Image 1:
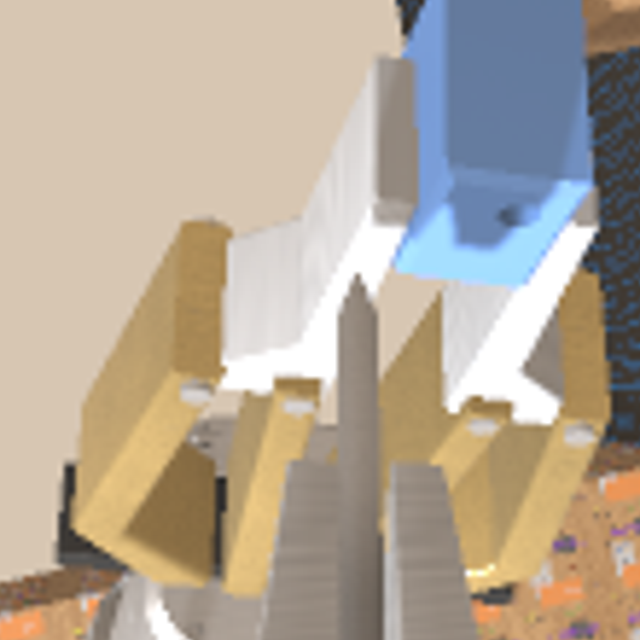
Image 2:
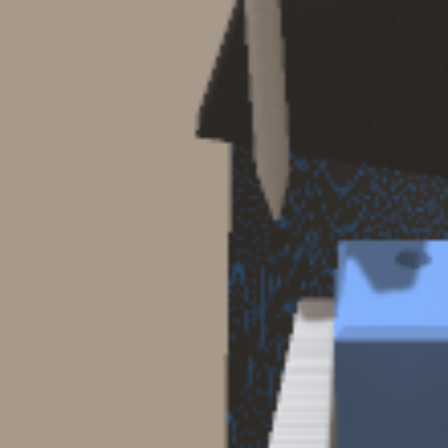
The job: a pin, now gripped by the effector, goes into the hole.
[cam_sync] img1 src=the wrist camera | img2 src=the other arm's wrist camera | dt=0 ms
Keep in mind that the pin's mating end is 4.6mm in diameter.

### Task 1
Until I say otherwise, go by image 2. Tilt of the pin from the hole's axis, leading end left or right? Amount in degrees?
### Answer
2 degrees right

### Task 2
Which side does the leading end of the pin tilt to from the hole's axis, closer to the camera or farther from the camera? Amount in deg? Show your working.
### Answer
If it were straight, the pin would be seen about 61° from end-on
It's seen about 79° from end-on
Its back end leans 79 - 61 = 18° farther from the camera, so its leading end points closer to the camera
=> 18 degrees closer

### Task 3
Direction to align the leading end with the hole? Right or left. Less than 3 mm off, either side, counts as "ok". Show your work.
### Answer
Leading end at (276, 219), hole at (413, 258)
Gap along the axis ≈ 8.6 mm
Pushed straight in, it lands at (278, 272)
Its miss has a component of 134.6 px left
Scale that way ≈ 7.09 px/mm
Offset = 134.6 / 7.09 = 19.0 mm
=> right

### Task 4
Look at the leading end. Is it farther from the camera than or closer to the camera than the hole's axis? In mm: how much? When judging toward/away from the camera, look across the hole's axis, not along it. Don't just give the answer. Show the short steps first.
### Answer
Image 2: leading end at (276, 219), hole at (413, 258)
Image 1: leading end at (356, 274), hole at (519, 216)
Let g be the gap along the axis, d the offset away from image 2's camera, and s the offset to the right in image 2
s ≈ -19.0 mm
In image 2 it looks 5.0 mm out along the axis: 0.86 g + 0.51 d + 0.03 s = 5.0
In image 1 it looks 6.0 mm out along the axis: 0.85 g - 0.49 d + 0.16 s = 6.0
Solving: g = 8.6 mm, d = -3.6 mm
=> 3.6 mm closer

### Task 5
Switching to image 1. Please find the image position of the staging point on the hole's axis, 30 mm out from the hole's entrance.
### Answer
(527, 446)

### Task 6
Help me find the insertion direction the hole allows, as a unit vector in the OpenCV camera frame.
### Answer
[0.02, -0.89, 0.45]

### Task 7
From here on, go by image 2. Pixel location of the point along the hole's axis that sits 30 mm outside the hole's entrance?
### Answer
(417, 60)

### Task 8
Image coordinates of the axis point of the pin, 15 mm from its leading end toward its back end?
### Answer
(269, 109)

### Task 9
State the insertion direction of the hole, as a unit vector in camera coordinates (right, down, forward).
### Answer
[0.00, 0.87, 0.50]

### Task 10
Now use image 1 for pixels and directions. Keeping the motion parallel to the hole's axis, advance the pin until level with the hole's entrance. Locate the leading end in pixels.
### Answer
(357, 211)

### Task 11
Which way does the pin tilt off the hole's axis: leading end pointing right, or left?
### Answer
left
